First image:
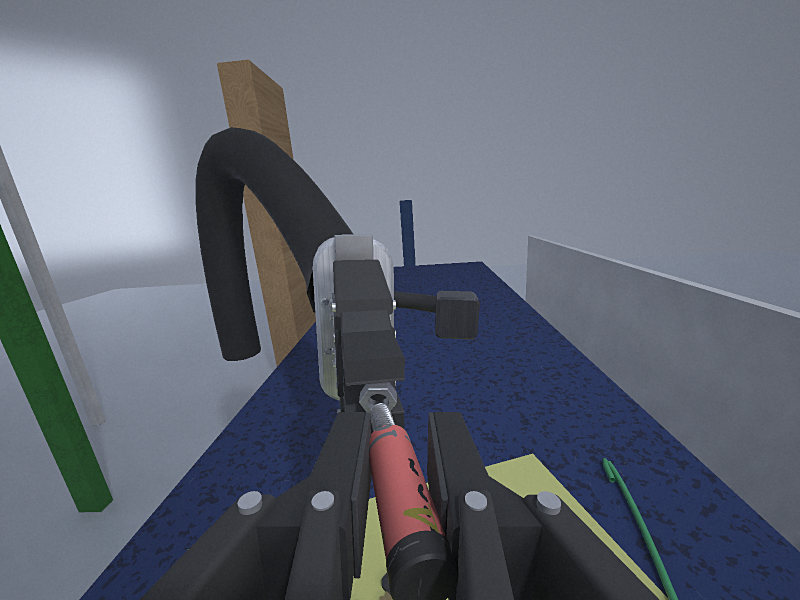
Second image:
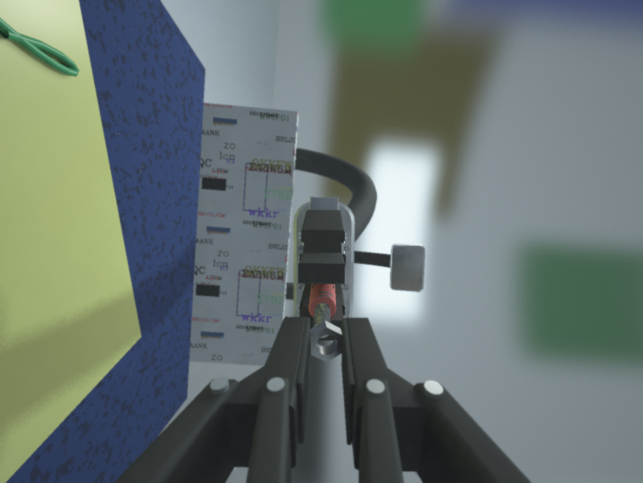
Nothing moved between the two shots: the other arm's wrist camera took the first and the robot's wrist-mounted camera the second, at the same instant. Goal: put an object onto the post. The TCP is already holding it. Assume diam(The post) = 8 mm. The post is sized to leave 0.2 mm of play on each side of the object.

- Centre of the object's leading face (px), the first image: (378, 403)
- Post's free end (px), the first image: (379, 412)
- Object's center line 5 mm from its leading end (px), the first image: (378, 395)
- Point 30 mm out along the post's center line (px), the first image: (370, 376)
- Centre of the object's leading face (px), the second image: (324, 336)
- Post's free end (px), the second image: (321, 330)
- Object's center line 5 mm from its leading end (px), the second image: (326, 342)
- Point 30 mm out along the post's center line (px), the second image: (319, 384)
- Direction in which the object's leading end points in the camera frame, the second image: [-0.10, -0.14, 0.98]
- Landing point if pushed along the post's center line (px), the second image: (325, 331)
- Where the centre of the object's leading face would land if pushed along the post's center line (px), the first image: (379, 408)
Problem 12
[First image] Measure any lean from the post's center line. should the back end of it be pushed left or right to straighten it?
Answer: left
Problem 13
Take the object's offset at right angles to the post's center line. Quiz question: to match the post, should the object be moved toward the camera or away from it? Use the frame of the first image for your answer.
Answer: Away from it
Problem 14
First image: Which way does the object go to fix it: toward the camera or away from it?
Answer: Away from the camera, 1.5 mm.
